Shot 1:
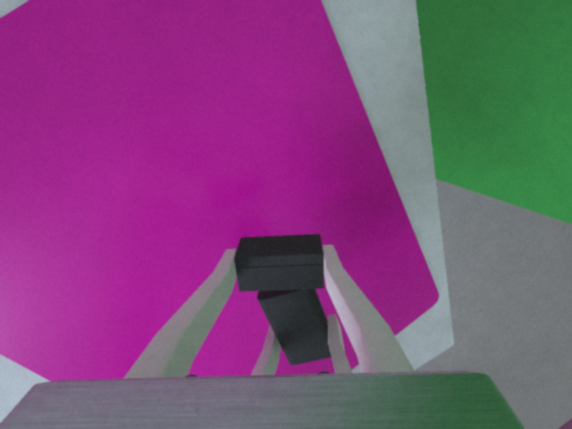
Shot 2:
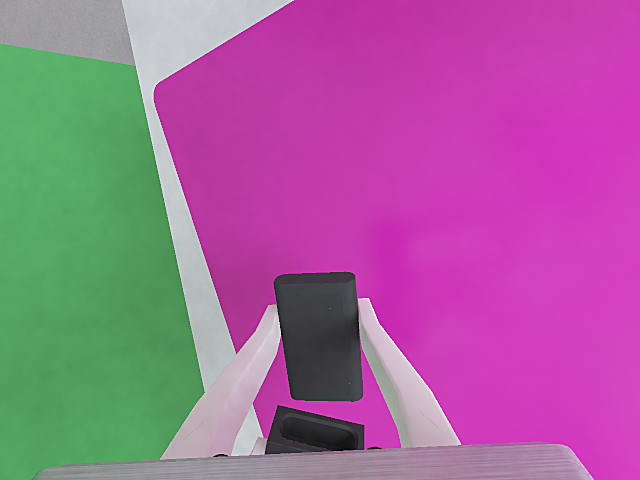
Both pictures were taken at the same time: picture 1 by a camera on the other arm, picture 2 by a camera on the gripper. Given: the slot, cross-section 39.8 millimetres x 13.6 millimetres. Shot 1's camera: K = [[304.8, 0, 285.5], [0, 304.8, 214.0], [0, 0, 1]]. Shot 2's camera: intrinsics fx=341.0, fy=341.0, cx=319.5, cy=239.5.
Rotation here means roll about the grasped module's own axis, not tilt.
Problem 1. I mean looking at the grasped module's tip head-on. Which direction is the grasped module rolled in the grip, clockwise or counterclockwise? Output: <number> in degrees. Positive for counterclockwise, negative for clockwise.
+6
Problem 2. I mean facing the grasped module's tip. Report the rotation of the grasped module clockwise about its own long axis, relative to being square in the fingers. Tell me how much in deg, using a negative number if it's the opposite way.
-6
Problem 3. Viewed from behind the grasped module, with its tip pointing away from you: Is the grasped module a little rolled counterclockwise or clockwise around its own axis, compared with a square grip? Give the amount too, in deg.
Clockwise, 6°
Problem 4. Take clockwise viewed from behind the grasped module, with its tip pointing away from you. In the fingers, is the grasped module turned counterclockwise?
No
